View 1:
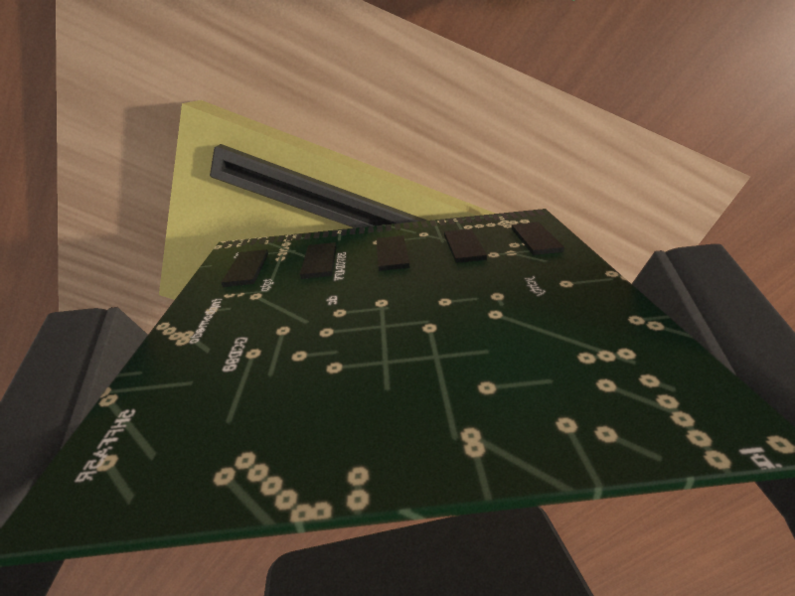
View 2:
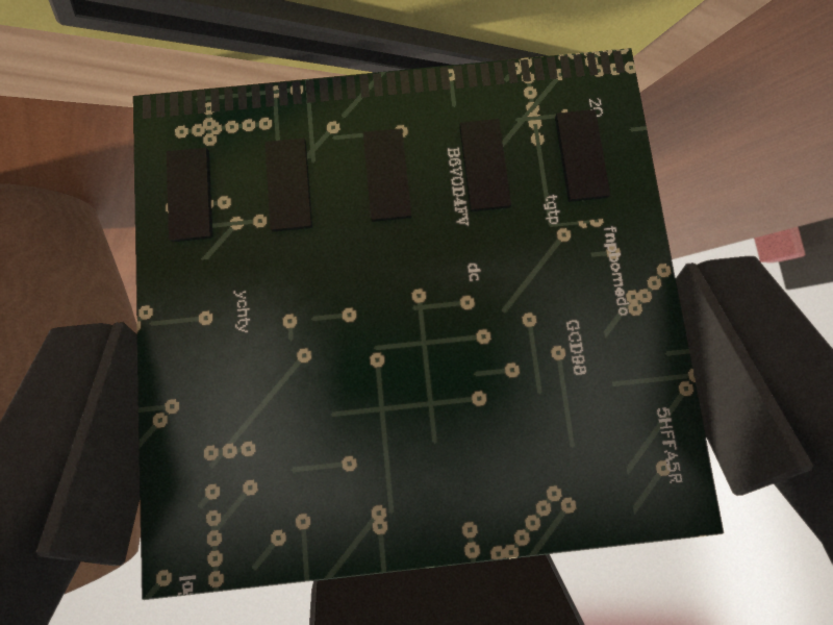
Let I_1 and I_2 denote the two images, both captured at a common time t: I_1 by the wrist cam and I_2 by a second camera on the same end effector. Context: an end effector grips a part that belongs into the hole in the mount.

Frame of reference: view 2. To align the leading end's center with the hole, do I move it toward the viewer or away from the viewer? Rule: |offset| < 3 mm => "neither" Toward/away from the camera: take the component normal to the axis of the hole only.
neither

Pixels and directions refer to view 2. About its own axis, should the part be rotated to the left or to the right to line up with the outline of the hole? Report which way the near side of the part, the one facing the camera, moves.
Right

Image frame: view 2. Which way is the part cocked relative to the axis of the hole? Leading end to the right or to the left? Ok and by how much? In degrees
Right, 4°

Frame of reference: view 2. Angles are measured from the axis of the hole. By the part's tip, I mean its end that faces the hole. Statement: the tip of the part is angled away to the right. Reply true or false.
true

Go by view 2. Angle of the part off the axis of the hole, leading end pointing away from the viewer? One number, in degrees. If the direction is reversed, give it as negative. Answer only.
2
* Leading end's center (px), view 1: x=383, y=228
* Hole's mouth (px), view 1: x=384, y=224
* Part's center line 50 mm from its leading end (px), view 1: x=398, y=371
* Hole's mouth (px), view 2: x=381, y=59
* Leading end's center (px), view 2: x=384, y=74
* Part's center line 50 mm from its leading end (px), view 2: x=420, y=412
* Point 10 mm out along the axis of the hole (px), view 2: x=392, y=120
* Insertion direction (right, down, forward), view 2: [-0.17, -0.98, 0.11]
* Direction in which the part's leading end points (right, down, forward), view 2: [-0.11, -0.98, 0.14]
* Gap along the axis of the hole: 2.5 mm
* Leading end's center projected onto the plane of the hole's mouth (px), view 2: x=381, y=58
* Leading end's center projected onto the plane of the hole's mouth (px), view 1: x=383, y=224

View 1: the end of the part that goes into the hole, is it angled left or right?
left
